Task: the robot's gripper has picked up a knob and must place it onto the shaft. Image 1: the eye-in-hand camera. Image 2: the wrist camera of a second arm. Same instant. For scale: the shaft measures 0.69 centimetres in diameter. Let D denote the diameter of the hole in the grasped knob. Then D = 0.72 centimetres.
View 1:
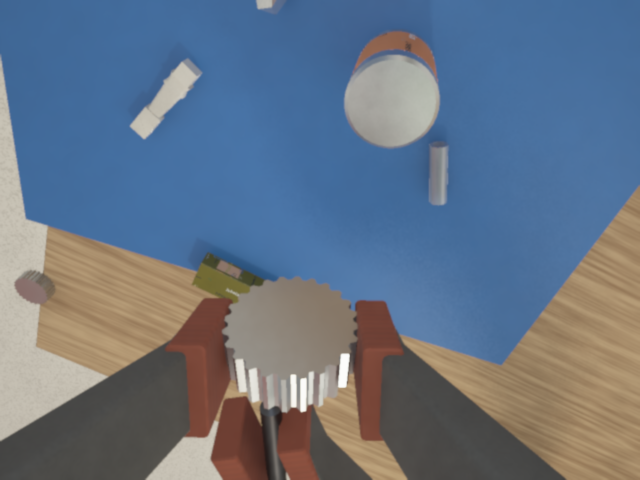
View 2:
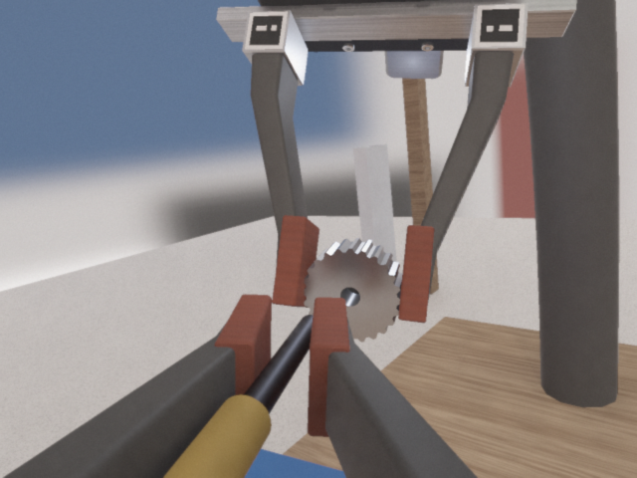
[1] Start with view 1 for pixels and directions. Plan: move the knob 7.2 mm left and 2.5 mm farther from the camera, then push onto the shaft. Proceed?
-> Not yet. Swing the knob's back end 4° farther from the camera, pivoting on its leading end. Then make that move, and slide it straight on.
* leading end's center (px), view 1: (291,354)
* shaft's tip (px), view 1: (270,403)
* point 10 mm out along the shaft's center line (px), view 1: (268,382)
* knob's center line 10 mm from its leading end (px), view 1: (291,330)
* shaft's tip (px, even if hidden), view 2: (312,323)
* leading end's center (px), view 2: (350,296)
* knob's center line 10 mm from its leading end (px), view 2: (356,286)
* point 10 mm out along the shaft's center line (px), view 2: (320,311)
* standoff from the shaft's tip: 23.5 mm
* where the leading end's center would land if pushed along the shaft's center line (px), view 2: (336,322)
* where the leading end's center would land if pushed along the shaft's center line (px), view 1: (294,408)
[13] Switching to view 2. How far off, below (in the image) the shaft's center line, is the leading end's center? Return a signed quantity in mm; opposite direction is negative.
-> -1.2
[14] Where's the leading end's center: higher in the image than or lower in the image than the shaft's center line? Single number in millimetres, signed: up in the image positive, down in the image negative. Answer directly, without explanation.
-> 1.2
